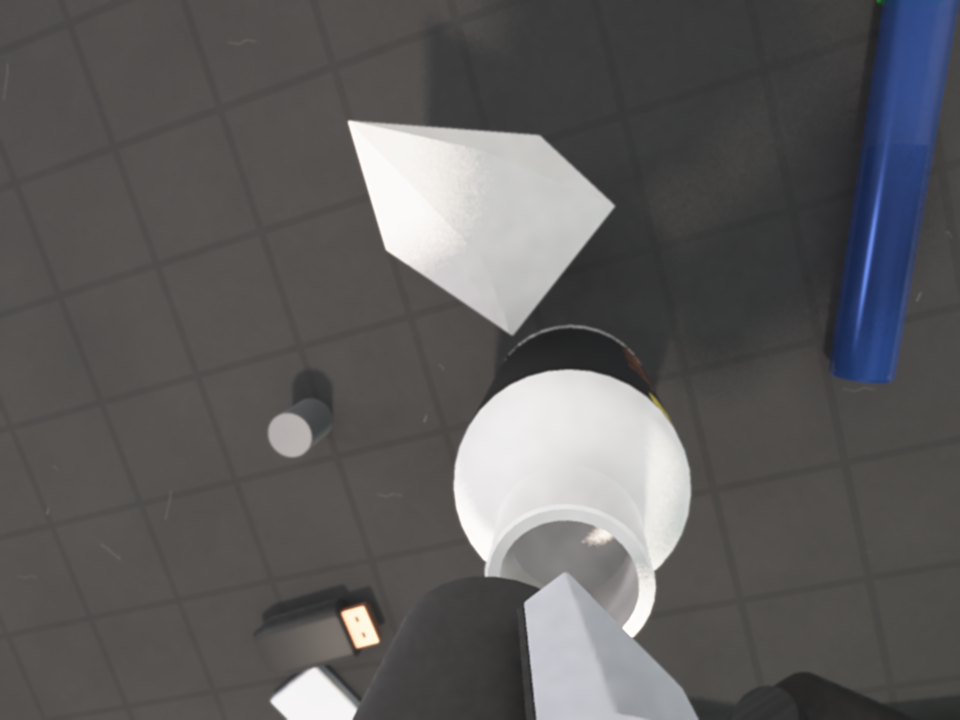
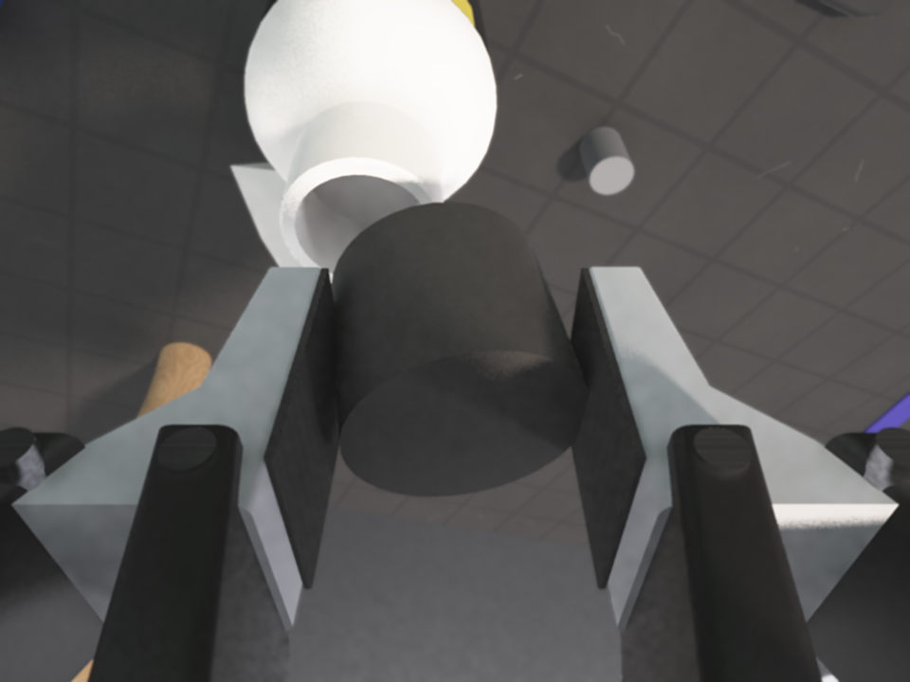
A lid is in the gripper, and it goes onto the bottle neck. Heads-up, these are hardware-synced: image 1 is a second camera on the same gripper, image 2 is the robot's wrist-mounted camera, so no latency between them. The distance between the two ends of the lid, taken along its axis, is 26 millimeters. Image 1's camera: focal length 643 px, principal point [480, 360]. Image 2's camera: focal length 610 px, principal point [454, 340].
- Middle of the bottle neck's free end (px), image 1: [568, 585]
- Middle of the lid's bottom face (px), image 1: [501, 671]
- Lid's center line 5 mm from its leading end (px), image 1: [493, 698]
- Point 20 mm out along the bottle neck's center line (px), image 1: [567, 671]
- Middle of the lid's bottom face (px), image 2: [436, 286]
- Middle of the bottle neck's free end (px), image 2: [363, 232]
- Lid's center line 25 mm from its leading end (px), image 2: [466, 426]
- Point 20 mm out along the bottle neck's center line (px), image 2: [356, 323]
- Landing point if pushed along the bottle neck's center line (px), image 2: [433, 234]
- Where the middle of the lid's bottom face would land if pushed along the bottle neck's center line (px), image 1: [509, 619]

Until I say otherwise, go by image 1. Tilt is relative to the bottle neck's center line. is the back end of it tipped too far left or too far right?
left

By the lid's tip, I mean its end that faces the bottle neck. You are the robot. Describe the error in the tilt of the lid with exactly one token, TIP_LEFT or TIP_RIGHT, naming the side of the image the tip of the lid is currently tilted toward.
TIP_RIGHT

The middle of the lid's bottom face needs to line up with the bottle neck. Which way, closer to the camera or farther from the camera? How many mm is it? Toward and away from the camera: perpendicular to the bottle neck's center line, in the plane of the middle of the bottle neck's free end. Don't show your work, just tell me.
Closer, 7.4 mm

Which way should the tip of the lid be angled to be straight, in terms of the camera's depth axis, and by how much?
Away from the camera, 5°
